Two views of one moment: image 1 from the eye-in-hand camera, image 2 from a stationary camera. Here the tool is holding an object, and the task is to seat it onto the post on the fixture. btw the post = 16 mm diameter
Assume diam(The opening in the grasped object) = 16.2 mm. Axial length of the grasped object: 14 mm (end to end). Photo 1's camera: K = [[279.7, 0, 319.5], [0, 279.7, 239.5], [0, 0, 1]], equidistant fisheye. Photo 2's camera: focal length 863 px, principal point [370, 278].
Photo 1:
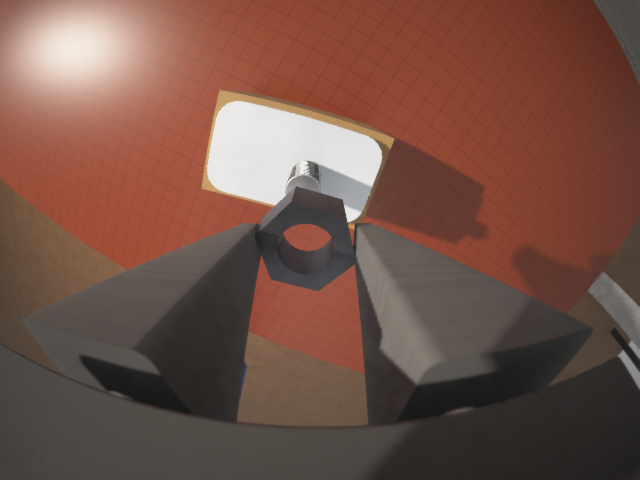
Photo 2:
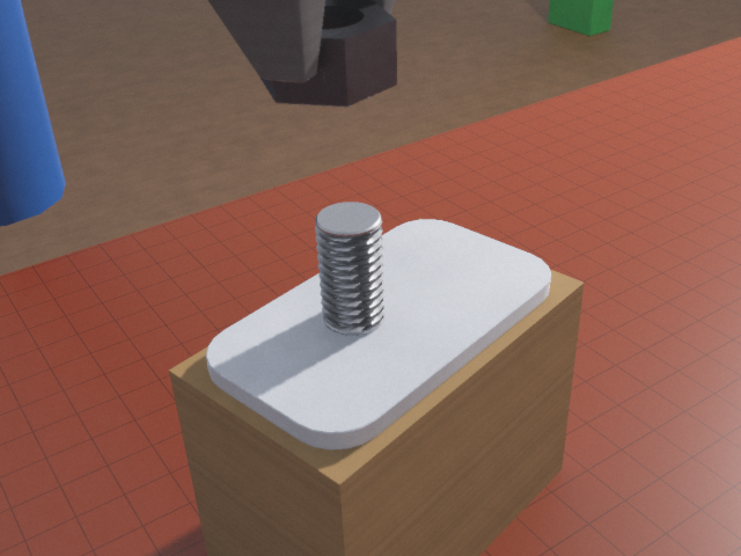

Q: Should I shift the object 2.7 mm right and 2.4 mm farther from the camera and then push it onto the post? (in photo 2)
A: Yes. It's already straight, so go ahead.
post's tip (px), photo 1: [302, 191]
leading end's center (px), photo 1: [307, 228]
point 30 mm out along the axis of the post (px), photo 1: [297, 220]
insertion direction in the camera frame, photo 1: [0.00, -0.48, 0.88]
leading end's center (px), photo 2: [327, 82]
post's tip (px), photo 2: [348, 216]
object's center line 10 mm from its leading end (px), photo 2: [324, 35]
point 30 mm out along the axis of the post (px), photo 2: [341, 93]
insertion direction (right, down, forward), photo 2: [0.04, 0.84, 0.55]
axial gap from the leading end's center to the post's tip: 33.5 mm
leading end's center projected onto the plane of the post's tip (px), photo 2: [336, 222]
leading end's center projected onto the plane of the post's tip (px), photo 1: [310, 194]
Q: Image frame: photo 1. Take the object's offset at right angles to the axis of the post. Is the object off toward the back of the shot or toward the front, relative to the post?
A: Toward the back
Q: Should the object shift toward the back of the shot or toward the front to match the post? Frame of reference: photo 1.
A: Toward the front
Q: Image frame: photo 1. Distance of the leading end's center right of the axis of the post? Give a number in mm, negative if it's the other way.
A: 3.6
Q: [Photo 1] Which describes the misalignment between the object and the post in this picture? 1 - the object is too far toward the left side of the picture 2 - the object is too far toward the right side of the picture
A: 2
